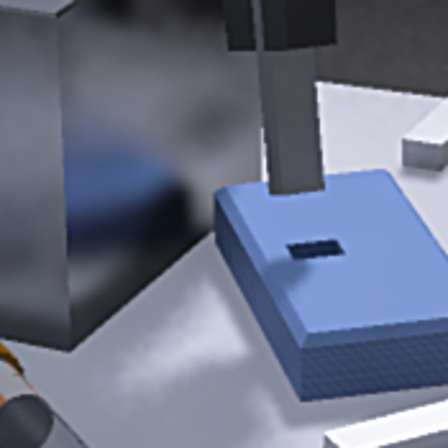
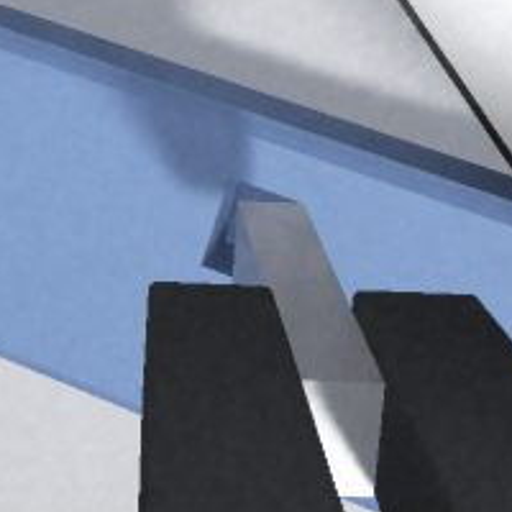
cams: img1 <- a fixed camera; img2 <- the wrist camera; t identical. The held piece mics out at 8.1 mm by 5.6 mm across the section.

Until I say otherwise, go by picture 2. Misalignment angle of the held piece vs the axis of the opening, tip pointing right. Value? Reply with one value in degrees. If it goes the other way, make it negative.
-18
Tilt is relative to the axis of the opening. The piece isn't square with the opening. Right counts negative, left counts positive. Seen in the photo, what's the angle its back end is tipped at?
-18°
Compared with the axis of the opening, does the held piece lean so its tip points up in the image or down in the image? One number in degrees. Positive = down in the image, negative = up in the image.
-4
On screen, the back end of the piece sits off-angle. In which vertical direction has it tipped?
Down
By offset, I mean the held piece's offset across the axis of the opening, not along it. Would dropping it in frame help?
Yes
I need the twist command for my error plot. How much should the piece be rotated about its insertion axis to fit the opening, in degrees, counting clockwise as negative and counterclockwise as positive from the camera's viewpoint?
-13°
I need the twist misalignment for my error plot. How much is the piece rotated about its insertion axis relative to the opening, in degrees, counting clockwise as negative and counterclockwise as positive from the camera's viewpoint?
13°
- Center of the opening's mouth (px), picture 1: (315, 249)
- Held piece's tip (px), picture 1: (296, 192)
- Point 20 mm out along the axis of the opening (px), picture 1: (315, 142)
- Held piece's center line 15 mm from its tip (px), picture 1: (289, 105)
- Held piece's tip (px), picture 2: (267, 245)
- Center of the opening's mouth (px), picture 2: (248, 234)
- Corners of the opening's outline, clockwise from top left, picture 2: (229, 177), (298, 201), (268, 290), (200, 265)
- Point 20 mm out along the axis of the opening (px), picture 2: (197, 290)
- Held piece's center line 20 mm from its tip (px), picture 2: (298, 333)
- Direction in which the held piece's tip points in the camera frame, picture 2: [0.09, -0.29, 0.95]
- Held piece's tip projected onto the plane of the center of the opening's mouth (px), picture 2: (288, 220)
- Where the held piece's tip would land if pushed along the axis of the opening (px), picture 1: (296, 244)
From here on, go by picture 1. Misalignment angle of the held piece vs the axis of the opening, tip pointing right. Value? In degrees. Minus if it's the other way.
+5
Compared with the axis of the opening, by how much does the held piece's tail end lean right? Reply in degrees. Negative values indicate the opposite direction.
-5
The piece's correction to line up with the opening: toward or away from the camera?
Toward
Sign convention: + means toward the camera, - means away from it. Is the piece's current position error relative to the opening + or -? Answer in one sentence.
The error is -.
